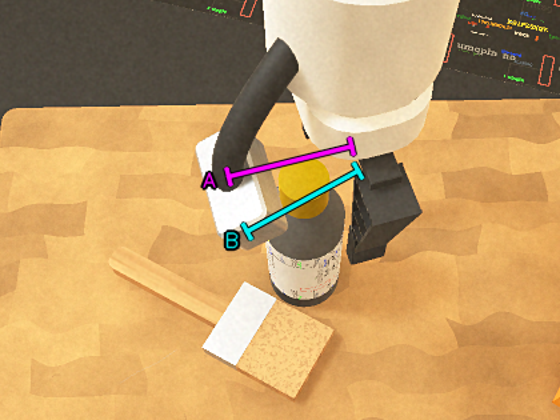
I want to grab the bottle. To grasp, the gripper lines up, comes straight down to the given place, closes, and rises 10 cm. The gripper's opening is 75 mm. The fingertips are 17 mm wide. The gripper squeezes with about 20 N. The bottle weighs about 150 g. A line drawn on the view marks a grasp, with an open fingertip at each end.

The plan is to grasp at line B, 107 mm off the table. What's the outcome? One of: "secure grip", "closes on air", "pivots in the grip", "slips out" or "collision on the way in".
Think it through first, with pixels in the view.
Open fingertips: [247, 231] and [358, 170]
Way in: clear.
The fingers overlap it by 24 mm from their tips.
Width at the pads: 29 mm
Once gripped, the pads press on it about 30° from head-on.
Weight: about 150 g
Center of mass: [304, 240], 0 mm horizontally from the middle of where it's gripped
The pads can hold that.
Answer: secure grip
